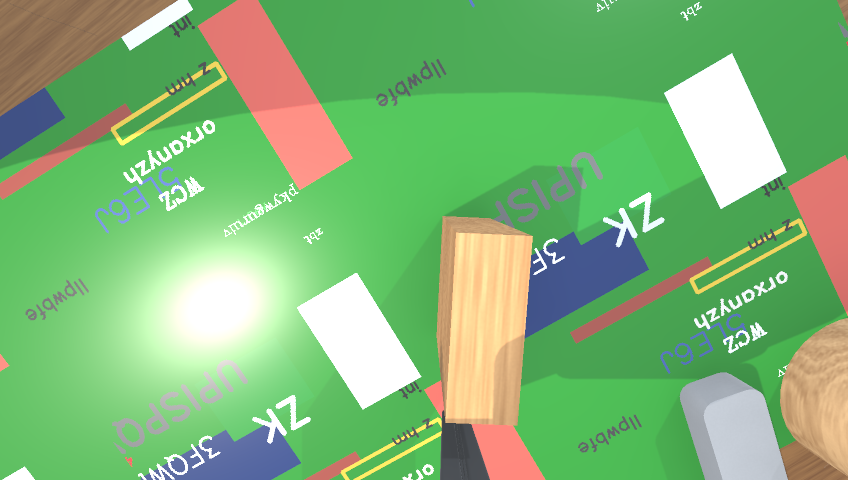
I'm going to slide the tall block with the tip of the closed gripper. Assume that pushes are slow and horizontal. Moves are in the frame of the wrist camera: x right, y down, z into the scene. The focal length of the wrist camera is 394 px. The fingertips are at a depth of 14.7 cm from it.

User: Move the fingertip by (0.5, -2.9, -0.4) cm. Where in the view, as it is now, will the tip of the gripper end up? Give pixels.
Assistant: (469, 351)

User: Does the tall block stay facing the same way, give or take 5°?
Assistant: Yes.

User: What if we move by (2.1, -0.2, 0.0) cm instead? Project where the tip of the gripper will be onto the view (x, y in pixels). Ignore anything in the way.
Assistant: (509, 421)

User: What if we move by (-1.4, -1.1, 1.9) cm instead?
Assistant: (416, 378)

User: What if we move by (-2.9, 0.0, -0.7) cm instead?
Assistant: (375, 435)
